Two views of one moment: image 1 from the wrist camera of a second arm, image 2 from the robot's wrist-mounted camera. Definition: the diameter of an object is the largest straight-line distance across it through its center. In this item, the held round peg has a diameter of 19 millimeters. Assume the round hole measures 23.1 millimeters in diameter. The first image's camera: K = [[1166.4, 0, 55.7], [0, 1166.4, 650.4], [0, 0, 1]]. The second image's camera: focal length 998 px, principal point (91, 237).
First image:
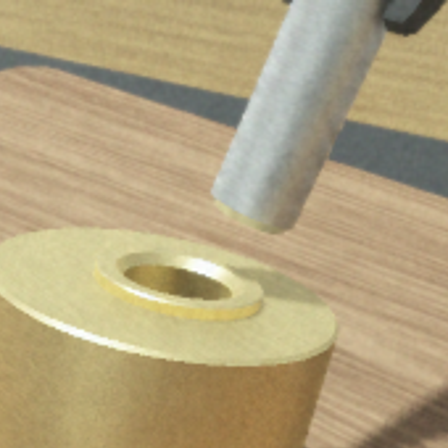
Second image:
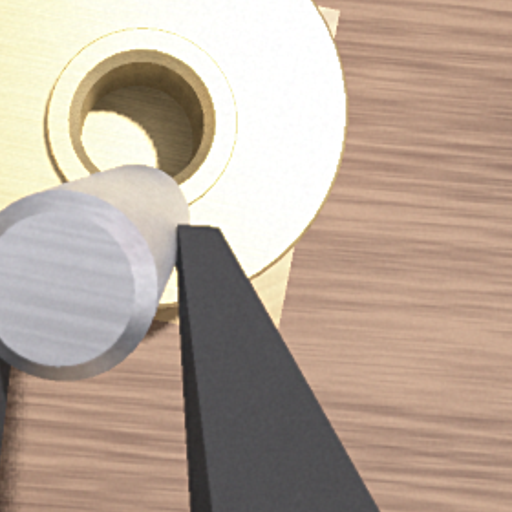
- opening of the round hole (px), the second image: (142, 121)
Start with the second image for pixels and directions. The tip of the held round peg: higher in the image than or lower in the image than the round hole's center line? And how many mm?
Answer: 18.4 mm lower
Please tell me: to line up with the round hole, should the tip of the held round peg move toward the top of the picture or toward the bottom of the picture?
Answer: up
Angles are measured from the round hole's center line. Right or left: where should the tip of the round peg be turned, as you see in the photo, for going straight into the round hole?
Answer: left
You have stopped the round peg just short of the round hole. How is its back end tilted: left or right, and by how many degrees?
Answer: Left, 8°
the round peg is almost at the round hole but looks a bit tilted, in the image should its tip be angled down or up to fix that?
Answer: its tip should be angled down.
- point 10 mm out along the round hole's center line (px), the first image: (190, 226)
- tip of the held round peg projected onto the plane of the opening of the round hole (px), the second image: (133, 222)
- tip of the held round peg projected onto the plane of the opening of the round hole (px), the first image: (236, 265)
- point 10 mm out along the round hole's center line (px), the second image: (144, 112)
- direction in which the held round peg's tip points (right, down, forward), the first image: [-0.35, 0.77, 0.53]
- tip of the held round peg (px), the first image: (248, 218)
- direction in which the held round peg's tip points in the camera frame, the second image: [0.14, -0.11, 0.98]
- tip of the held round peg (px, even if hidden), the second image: (135, 218)
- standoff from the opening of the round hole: 9.9 mm
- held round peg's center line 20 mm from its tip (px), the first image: (291, 122)
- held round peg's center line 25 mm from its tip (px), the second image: (118, 233)
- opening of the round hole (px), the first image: (179, 275)
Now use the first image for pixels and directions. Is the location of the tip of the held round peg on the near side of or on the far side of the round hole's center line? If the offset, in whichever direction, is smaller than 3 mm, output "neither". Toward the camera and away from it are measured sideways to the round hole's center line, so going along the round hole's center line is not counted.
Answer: far side
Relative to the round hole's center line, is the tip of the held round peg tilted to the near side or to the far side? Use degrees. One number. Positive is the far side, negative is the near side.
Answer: -4
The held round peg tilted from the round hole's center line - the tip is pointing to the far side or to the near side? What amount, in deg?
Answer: 4° to the near side
